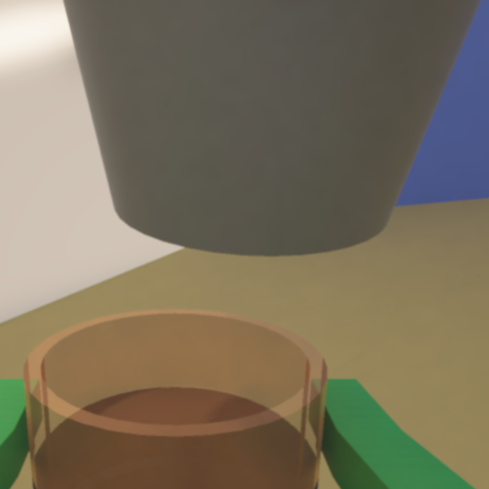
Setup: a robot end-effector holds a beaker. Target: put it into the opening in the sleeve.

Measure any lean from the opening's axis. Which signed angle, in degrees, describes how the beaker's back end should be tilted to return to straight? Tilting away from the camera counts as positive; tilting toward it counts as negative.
+10.4°

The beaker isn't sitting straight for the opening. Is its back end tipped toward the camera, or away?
Toward
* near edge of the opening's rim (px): (164, 424)
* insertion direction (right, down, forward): [0.00, 0.96, 0.29]

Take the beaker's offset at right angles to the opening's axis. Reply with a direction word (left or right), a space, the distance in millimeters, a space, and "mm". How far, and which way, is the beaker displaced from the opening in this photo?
right 12.0 mm
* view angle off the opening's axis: 66.4 degrees
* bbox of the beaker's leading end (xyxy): [114, 167, 388, 255]

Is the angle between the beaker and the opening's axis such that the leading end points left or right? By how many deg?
left, 1.2 degrees

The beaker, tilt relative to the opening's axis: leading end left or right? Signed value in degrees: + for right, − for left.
-1.2

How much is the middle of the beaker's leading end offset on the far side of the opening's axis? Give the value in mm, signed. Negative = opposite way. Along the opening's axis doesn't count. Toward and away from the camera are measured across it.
2.8
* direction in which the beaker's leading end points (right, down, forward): [-0.01, 0.89, 0.46]
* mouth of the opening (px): (175, 356)
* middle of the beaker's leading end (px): (247, 202)
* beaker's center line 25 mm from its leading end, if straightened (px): (253, 40)
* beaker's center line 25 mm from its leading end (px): (259, 39)
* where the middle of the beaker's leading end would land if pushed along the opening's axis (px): (242, 352)
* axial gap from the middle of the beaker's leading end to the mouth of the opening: 27.2 mm
